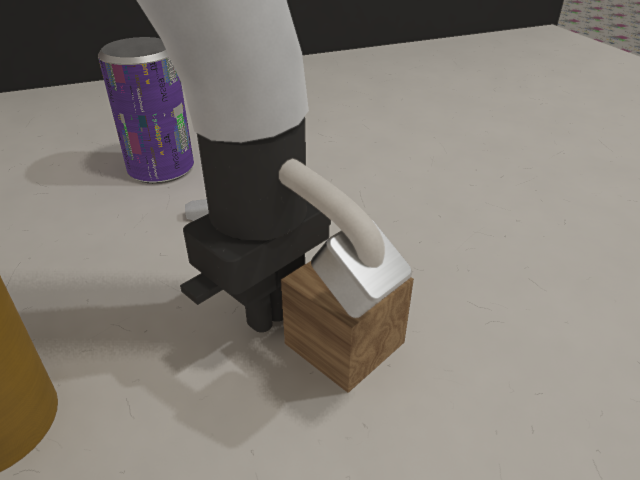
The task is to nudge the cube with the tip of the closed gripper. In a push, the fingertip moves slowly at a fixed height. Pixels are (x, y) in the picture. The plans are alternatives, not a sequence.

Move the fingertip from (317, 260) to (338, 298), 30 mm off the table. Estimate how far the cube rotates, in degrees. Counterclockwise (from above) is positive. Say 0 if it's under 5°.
0

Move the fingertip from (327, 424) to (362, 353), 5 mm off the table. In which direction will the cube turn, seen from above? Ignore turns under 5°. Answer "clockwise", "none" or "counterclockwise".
counterclockwise

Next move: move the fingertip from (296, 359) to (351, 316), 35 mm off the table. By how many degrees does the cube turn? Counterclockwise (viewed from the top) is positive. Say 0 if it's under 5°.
15
